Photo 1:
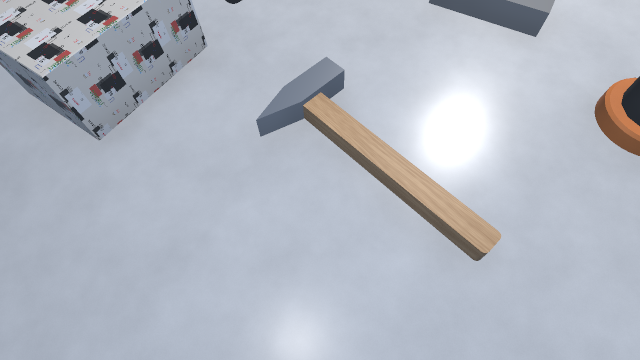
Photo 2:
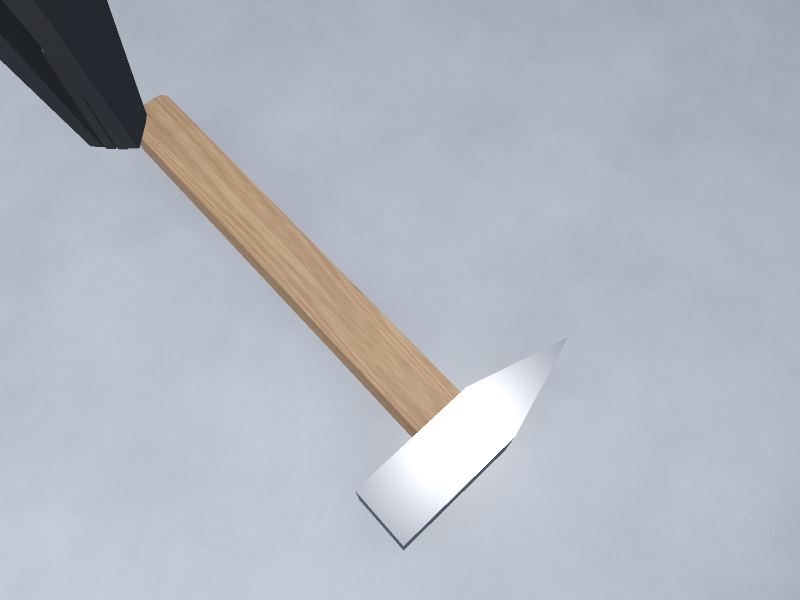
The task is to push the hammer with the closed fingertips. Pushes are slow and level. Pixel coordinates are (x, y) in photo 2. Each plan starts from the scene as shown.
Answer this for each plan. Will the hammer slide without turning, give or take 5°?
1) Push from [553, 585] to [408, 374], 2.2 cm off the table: Yes
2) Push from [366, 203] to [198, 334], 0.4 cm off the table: No
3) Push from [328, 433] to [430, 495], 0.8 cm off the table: No
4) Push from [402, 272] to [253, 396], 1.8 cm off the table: No
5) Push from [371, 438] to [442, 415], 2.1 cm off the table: Yes
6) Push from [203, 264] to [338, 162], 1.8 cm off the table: No
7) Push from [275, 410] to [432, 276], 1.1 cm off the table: No
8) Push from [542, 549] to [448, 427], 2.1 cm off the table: Yes
